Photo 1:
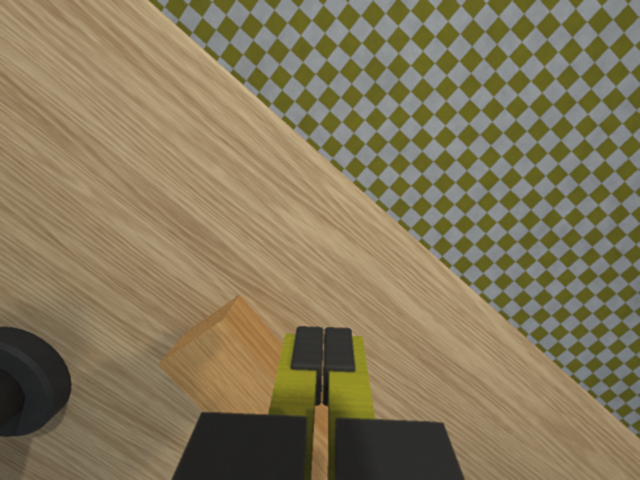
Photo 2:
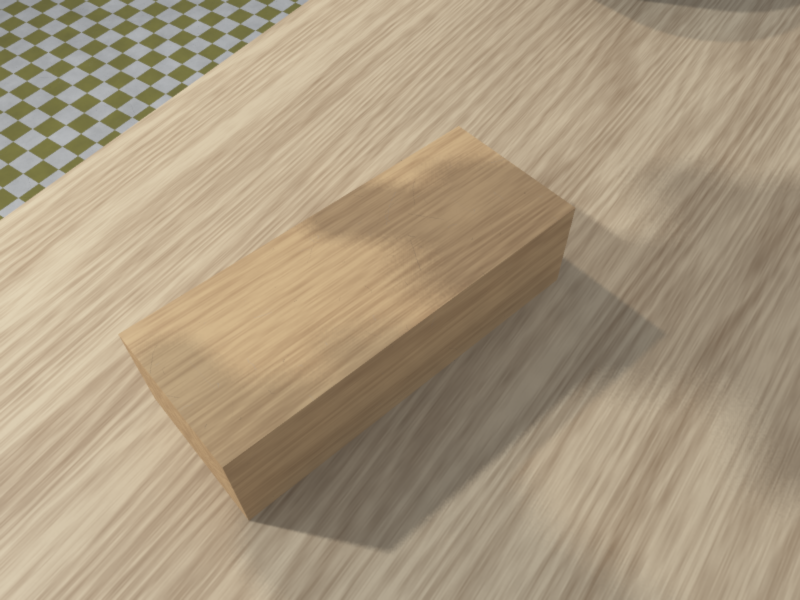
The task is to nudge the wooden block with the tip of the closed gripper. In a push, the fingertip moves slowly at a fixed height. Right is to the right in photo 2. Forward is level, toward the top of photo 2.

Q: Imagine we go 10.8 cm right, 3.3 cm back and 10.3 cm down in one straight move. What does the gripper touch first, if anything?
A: The wooden block
